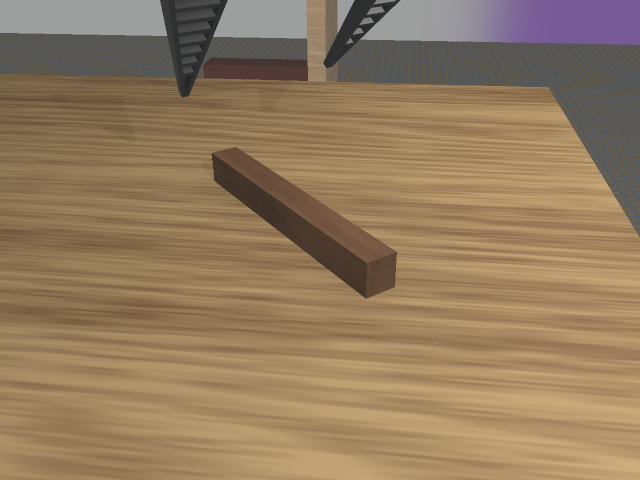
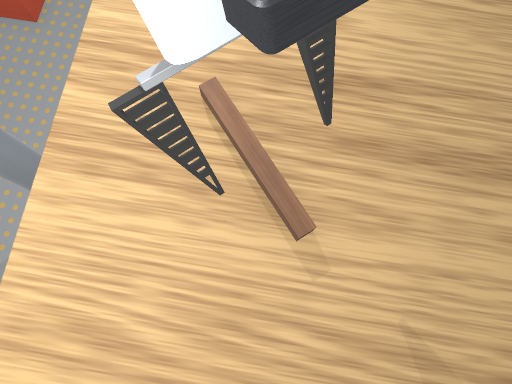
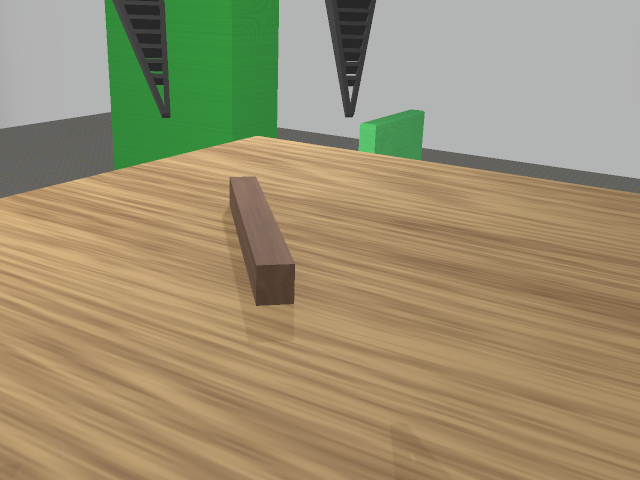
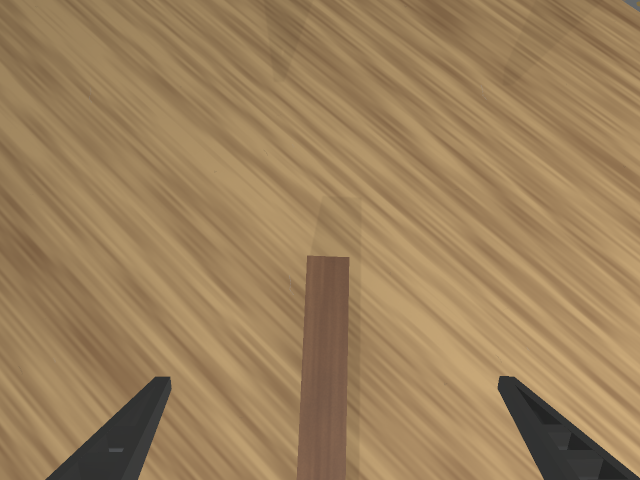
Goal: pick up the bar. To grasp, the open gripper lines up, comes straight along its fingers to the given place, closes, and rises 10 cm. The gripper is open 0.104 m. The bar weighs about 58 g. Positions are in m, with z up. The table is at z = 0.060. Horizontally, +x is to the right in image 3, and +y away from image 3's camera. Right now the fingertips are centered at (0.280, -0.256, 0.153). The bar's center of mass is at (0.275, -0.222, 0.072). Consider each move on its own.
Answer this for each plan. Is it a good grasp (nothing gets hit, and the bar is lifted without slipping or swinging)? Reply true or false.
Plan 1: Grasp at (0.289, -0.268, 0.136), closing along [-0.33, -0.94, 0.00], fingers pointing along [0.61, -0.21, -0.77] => false
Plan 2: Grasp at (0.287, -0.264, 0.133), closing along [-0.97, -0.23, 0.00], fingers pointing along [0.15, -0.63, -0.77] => false
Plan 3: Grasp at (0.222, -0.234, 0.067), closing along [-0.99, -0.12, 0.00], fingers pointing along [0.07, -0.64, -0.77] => false
